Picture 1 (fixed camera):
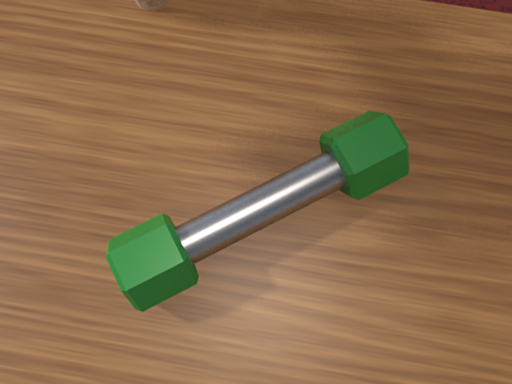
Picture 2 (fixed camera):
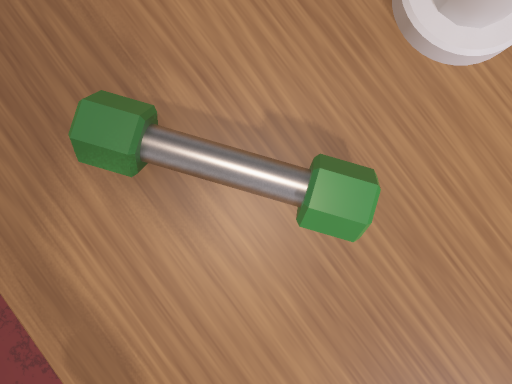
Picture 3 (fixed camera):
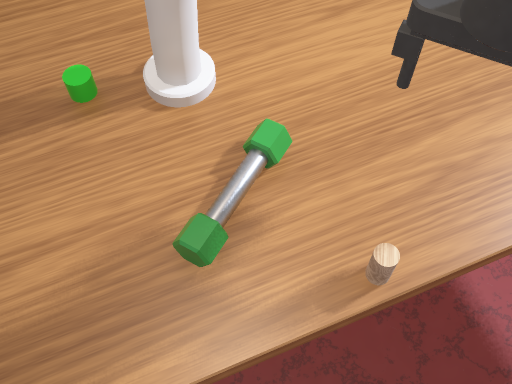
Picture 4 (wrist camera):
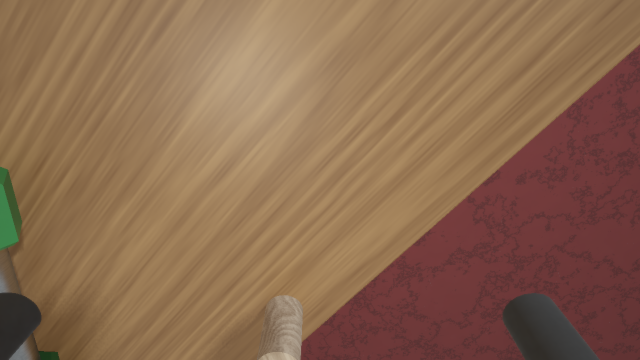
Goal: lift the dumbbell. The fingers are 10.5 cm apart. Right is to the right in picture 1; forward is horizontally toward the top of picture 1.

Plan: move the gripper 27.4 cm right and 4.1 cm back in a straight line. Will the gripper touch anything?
No
